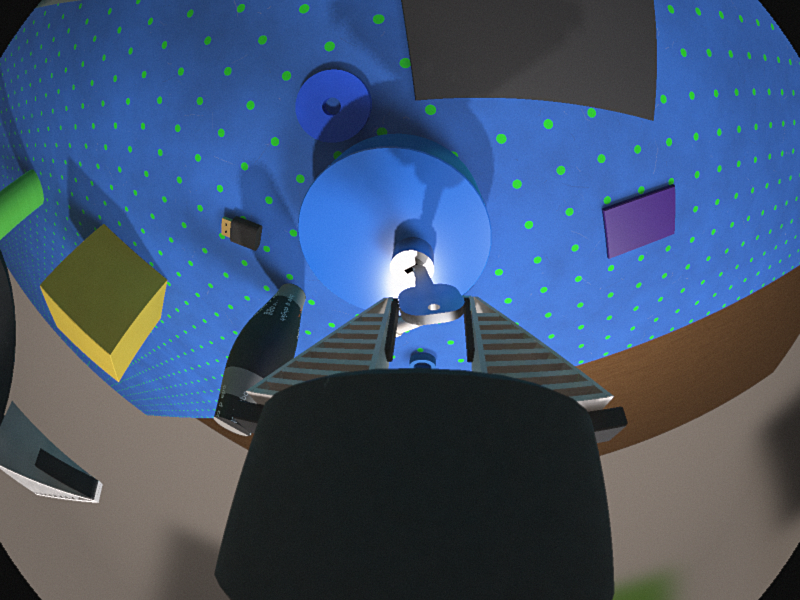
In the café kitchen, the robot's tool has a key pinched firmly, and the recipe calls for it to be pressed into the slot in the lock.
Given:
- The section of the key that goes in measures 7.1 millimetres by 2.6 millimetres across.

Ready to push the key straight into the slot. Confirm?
Not yet. Swing the key's rear end 9° to the left and 16° further from the camera, pivoting on its tip. Roll it 30° anticlockwise, as seen from its rear end. Move the key 2.3 mm to the left and 1.7 mm further from the camera. Then push it straight in.
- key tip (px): (416,267)
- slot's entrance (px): (411,269)
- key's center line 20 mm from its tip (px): (423,285)
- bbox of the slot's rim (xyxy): [403, 263, 420, 274]
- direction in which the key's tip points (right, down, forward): [-0.09, -0.46, 0.88]
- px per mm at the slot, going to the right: 2.1
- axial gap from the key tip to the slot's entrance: 0.7 mm
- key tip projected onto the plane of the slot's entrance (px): (417,266)
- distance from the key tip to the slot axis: 2.8 mm
